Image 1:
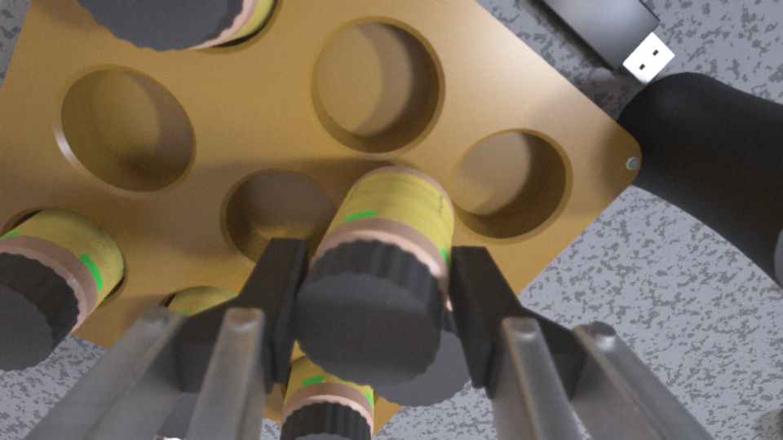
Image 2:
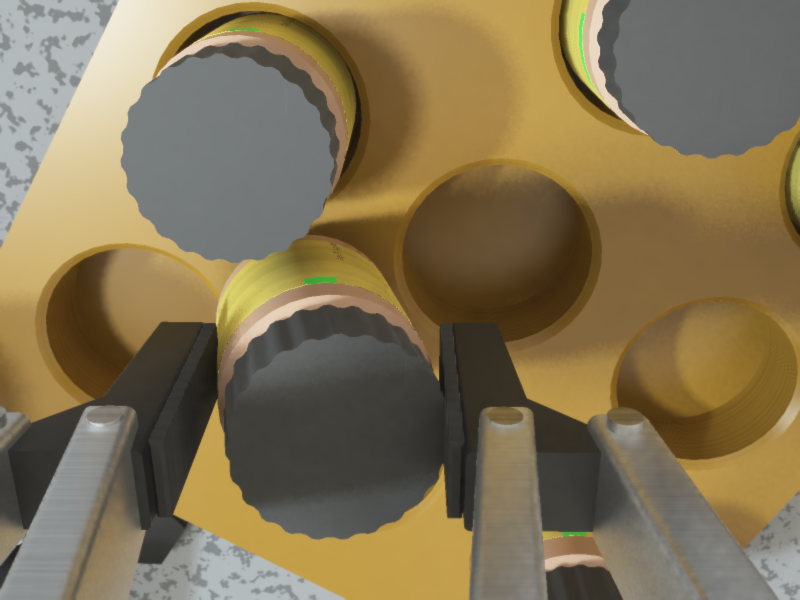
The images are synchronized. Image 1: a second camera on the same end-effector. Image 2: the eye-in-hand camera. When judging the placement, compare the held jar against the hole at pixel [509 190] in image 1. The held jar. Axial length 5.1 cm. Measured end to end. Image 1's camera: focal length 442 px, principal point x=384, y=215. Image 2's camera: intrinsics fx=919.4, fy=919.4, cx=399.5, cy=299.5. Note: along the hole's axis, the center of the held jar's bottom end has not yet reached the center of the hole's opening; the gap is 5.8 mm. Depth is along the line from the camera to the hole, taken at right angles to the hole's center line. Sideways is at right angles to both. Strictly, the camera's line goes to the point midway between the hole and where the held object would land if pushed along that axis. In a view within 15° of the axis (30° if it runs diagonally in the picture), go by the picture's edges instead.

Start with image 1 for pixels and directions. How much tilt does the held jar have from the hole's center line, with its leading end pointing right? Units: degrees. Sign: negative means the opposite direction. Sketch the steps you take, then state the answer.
Leading end at x=399, y=213
50 mm back along its center line: x=363, y=330
If it were straight, that would be at x=414, y=322
The difference has a component of 50.0 px left
At about 4.75 px/mm, that's 50.0 / 4.75 = 10.5 mm
Its tail end leans asin(10.5 / 50) = 12° that way, so its leading end points right
Answer: +12
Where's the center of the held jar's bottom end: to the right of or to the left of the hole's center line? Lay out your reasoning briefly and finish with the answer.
Leading end at x=399, y=213, hole at x=509, y=190
Gap along the axis ≈ 5.8 mm
Pushed straight in, it lands at x=398, y=205
Its miss has a component of 108.9 px left
Scale that way ≈ 3.22 px/mm
Offset = 108.9 / 3.22 = 33.8 mm
Answer: Left
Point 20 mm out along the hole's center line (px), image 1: x=530, y=219
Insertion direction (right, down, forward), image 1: [-0.03, -0.44, 0.90]
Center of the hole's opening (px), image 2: x=135, y=337
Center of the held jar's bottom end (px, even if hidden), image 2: x=305, y=316
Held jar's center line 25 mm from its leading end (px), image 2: x=320, y=367
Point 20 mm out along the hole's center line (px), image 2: x=105, y=385
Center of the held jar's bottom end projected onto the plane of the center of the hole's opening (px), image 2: x=308, y=304
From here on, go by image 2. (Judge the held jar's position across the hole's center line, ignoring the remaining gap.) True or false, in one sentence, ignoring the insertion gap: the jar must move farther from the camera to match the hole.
True, it must move farther from the camera.
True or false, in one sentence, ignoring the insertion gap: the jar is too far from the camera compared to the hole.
False, it is not too far from the camera.
